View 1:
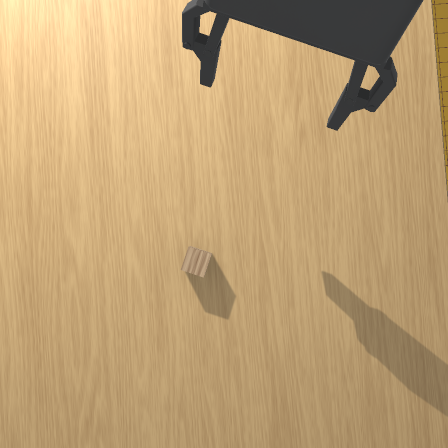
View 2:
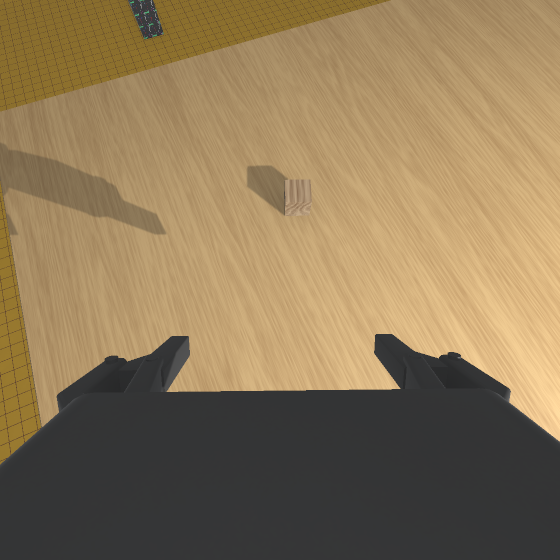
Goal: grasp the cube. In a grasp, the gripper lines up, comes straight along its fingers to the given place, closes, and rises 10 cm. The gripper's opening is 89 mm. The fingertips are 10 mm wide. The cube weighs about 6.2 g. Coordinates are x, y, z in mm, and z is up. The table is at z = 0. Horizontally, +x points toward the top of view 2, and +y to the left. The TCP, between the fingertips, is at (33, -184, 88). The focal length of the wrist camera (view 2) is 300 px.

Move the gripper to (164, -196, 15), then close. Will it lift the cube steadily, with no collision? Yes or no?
Yes

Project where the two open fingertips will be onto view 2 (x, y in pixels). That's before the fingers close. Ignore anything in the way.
(243, 199) and (347, 198)

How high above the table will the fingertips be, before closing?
15 mm

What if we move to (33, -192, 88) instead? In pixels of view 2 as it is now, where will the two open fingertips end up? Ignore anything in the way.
(208, 346) and (392, 344)

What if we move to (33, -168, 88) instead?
(156, 345) and (342, 344)

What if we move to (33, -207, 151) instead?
(209, 320) and (525, 317)

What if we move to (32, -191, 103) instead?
(197, 344) and (404, 342)
